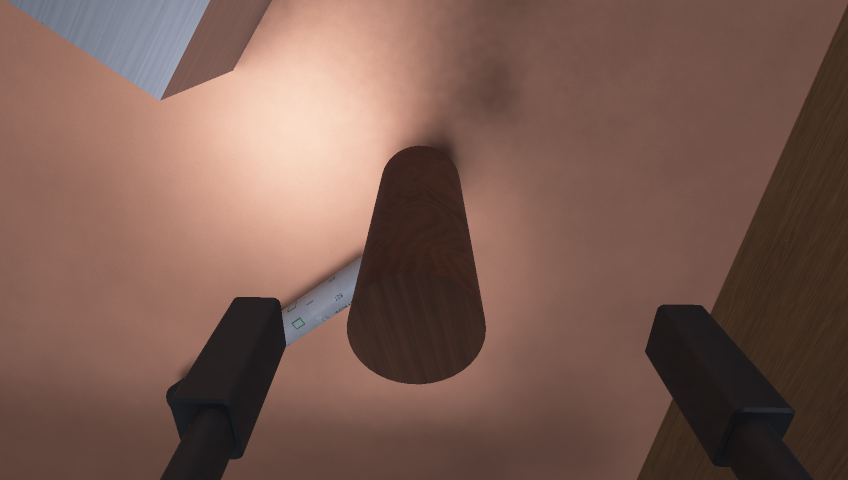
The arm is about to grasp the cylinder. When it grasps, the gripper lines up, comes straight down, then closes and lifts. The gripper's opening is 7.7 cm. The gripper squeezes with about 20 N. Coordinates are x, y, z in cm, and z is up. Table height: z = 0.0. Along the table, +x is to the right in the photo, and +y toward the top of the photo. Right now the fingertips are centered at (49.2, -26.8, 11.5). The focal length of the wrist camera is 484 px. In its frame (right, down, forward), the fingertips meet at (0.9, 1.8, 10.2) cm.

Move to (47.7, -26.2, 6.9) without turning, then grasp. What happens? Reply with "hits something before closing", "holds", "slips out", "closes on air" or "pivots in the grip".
slips out
